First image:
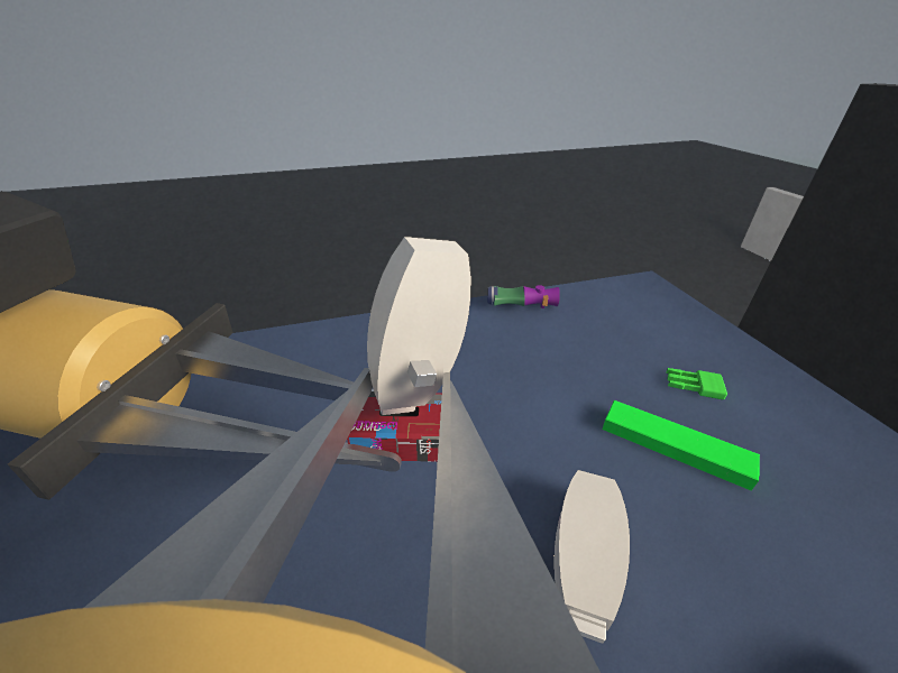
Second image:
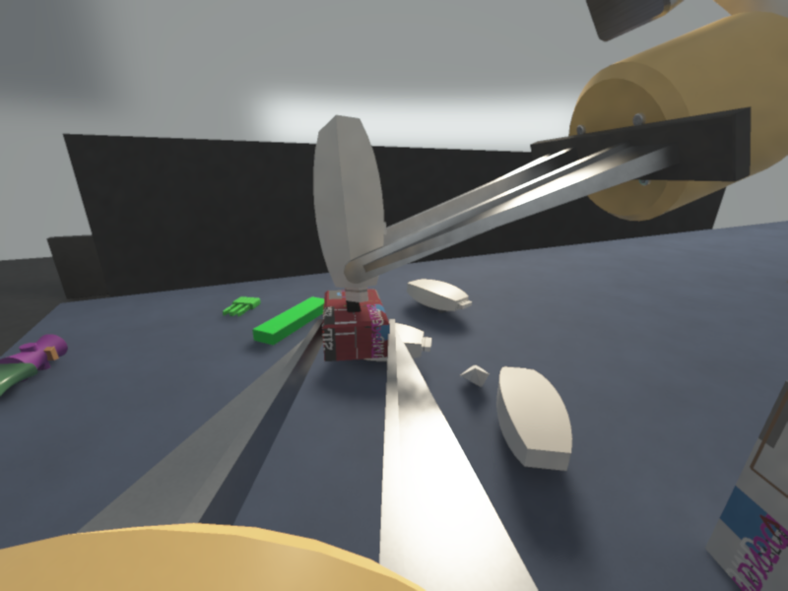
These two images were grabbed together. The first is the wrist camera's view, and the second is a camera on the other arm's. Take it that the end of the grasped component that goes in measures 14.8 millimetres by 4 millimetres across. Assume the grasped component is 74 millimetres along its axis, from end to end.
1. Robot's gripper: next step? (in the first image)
Swing the grasped component's rear end 13° left, pivoting on its tip. Twist it 24° clockwise, as seen from its rear end. Shift the grasped component 0.9 mm right and 1.5 mm away from the camera. Then slide it straight in.
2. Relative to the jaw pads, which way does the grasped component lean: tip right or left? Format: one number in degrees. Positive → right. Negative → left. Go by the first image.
-13
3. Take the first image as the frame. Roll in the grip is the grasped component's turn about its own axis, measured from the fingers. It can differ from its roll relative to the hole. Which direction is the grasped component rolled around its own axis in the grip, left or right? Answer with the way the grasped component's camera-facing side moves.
right
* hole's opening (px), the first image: [399, 411]
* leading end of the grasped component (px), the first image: [397, 410]
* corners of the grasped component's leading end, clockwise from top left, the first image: [379, 408], [411, 405], [414, 411], [382, 415]
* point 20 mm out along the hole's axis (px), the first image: [396, 376]
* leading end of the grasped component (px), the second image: [356, 300]
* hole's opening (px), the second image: [353, 305]
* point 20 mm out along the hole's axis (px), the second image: [352, 261]
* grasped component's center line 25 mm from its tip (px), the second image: [350, 243]
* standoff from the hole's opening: 2.5 mm
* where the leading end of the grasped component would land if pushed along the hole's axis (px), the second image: [357, 305]
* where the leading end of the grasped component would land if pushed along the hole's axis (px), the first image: [397, 414]
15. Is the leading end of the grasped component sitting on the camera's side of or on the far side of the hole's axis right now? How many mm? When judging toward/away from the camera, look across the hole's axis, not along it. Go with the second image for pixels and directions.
0.6 mm to the camera's side
